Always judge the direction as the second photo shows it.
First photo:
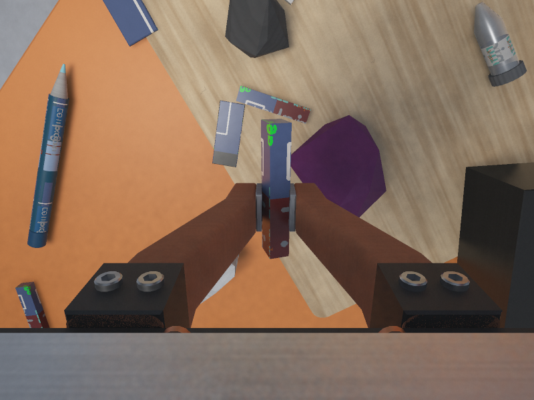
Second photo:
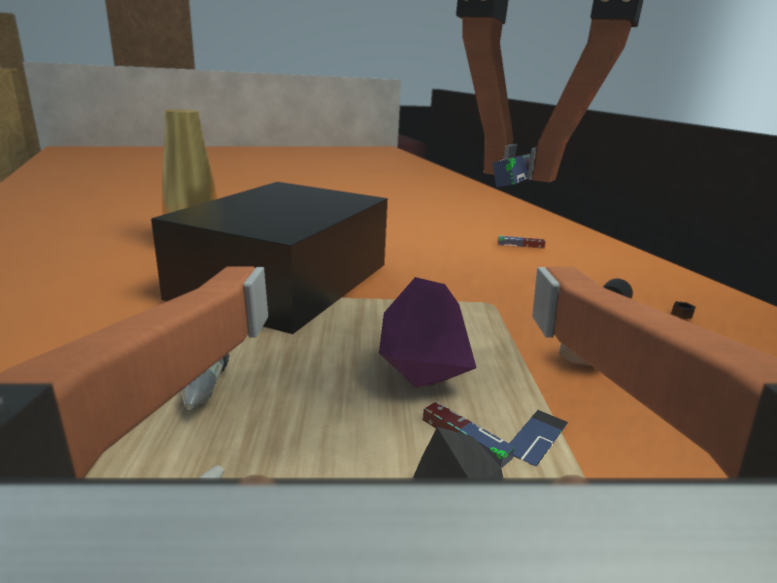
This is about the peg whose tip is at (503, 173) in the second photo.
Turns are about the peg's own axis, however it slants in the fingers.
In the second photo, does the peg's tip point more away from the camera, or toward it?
Toward
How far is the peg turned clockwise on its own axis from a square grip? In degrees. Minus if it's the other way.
-18
